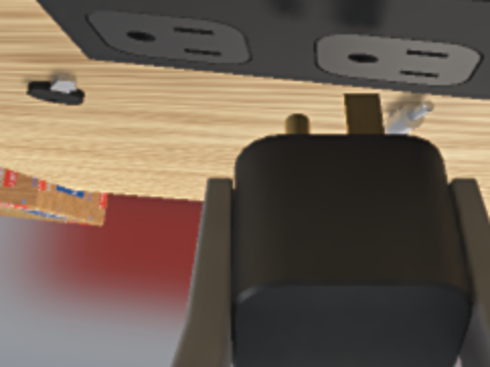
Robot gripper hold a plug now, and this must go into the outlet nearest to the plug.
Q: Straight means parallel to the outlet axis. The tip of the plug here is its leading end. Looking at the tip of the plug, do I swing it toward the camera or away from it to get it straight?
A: Toward
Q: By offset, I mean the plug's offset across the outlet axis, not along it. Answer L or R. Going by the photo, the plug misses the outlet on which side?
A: L
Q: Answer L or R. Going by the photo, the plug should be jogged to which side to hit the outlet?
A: R
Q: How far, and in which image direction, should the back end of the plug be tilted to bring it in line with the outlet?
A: 8.9° to the left
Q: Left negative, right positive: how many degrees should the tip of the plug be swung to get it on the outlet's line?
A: 8.9°
